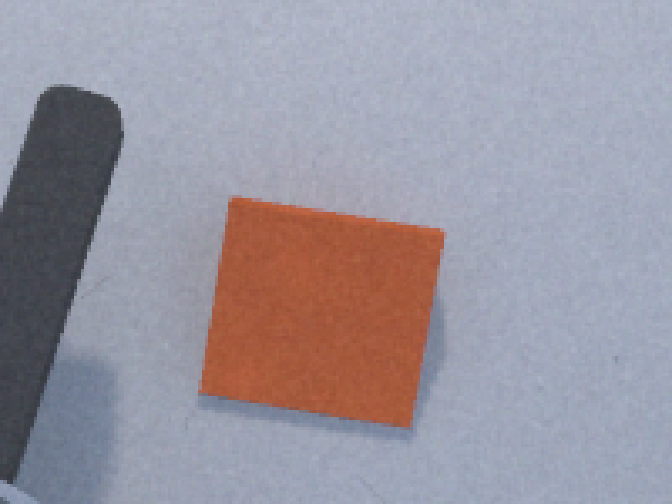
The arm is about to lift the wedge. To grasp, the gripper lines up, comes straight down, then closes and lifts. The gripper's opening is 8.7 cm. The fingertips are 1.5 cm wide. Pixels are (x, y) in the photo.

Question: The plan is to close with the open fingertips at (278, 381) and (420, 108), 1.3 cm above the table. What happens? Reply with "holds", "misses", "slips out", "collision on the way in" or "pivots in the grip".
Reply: slips out
